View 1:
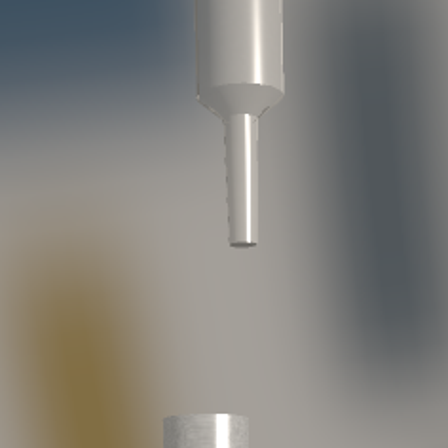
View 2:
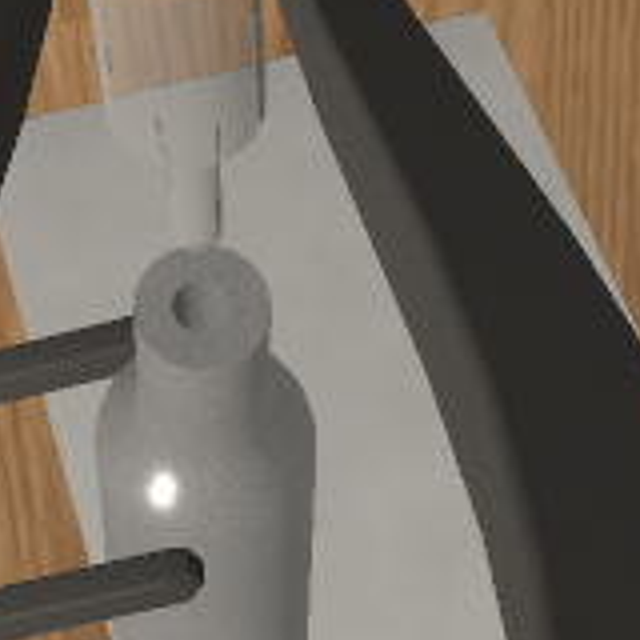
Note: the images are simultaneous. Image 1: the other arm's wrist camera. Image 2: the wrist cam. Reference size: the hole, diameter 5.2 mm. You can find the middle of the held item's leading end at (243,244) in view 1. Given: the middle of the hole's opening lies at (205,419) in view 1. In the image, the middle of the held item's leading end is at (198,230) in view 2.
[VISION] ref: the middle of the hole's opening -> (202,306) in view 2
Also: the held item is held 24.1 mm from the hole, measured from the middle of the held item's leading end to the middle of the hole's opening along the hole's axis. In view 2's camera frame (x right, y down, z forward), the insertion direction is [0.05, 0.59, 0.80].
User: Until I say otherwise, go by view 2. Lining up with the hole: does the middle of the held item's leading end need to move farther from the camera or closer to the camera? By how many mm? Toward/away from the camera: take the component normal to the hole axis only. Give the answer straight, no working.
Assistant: Farther, 5.4 mm

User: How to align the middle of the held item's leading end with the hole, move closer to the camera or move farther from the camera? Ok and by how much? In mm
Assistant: Farther, 5.4 mm

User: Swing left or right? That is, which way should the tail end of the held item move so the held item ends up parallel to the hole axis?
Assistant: Right

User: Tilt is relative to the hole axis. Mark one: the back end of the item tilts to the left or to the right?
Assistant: left

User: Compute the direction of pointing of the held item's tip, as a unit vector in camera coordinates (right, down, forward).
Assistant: [0.09, 0.60, 0.79]

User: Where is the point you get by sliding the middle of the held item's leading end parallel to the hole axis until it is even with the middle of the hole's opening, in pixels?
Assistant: (201,363)

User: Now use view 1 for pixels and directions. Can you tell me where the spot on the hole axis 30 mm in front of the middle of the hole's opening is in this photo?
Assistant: (204,203)

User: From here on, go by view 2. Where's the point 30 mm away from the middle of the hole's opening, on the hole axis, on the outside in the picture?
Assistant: (197,133)

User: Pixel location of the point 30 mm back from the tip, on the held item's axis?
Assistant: (178,26)

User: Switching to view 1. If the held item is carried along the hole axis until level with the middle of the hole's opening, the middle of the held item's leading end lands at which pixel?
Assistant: (244,418)

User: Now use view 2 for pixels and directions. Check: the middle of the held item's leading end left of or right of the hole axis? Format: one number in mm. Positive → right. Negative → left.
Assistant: -0.2

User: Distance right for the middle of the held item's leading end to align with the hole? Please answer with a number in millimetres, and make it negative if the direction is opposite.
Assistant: 0.2

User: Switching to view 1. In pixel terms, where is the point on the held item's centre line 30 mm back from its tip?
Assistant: (238,24)
